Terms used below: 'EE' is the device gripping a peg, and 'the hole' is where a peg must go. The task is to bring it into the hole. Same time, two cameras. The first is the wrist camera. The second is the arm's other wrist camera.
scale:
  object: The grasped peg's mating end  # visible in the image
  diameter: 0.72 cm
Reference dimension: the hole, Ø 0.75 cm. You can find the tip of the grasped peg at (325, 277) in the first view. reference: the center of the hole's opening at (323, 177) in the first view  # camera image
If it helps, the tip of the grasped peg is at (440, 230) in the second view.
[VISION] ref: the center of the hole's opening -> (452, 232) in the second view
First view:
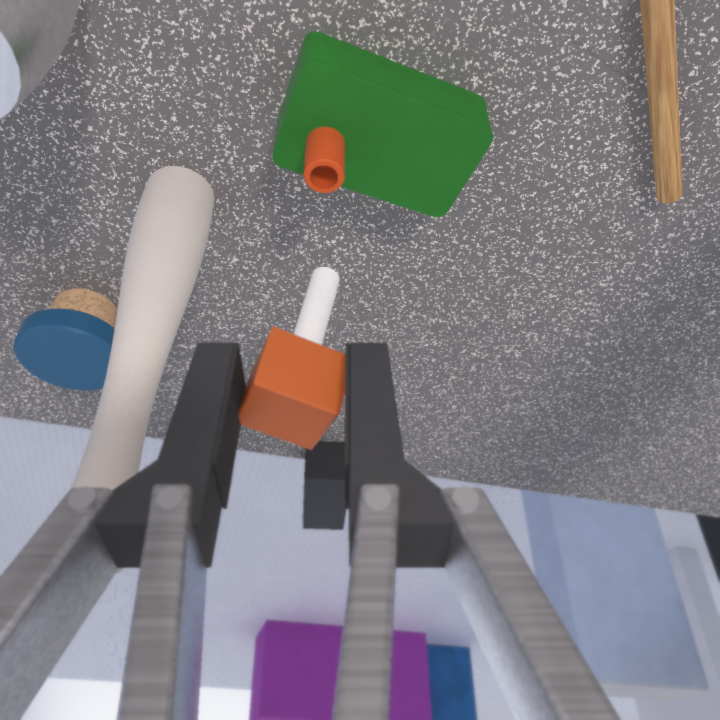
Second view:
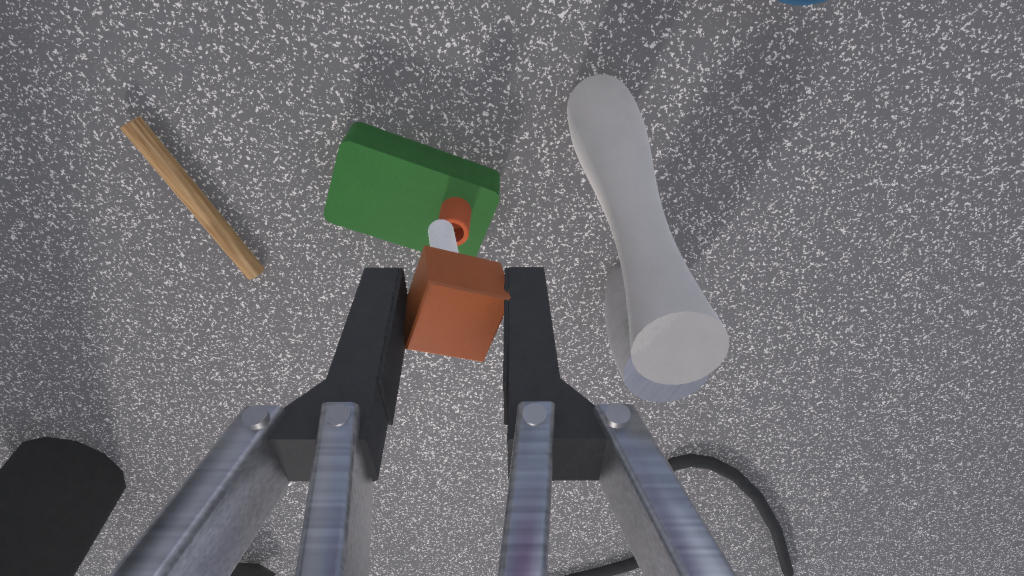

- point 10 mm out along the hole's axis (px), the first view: (322, 201)
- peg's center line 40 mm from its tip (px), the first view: (288, 405)
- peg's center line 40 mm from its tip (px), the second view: (456, 315)
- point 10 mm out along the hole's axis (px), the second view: (450, 249)
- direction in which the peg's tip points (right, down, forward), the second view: [-0.18, -0.56, 0.81]
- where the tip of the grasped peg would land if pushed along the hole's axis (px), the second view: (447, 193)
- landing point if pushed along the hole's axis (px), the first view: (328, 219)
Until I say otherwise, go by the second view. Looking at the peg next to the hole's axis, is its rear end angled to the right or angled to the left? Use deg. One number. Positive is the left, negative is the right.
-10
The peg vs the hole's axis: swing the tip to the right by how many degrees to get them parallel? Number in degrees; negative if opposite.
10
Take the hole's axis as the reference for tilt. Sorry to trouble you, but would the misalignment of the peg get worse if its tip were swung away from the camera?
Yes
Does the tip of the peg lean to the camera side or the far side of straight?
It leans to the far side, by 3°.
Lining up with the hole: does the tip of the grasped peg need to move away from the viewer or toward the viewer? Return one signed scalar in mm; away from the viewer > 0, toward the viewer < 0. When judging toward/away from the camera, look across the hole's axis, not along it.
14
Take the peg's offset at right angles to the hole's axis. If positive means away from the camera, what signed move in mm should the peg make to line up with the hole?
+14 mm
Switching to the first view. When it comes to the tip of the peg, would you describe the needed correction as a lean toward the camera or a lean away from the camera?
Away
